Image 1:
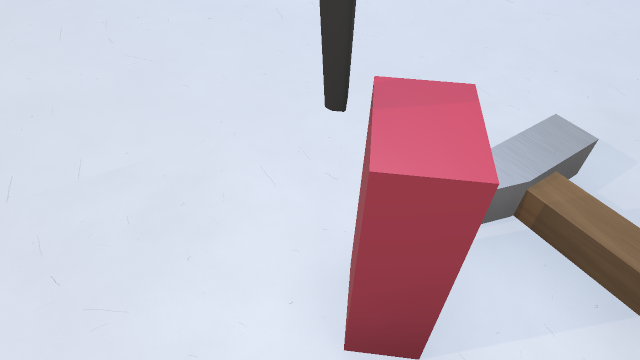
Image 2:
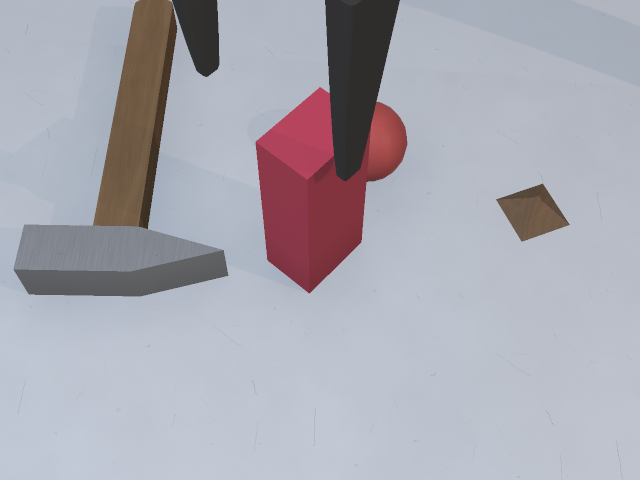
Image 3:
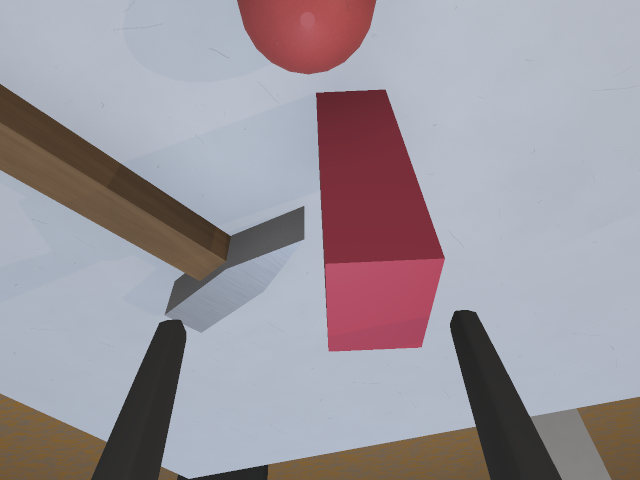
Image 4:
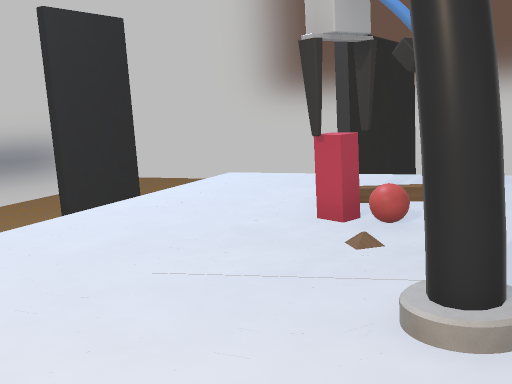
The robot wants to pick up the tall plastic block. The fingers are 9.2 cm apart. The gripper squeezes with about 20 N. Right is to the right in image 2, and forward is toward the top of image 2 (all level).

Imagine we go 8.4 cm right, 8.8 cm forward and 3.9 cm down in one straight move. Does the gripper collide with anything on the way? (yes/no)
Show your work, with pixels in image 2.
Path of the gripper's tip: (275, 119) to (422, 47)
Height above the table: 11.5 cm to 7.6 cm
Nothing is in the way.
Answer: no
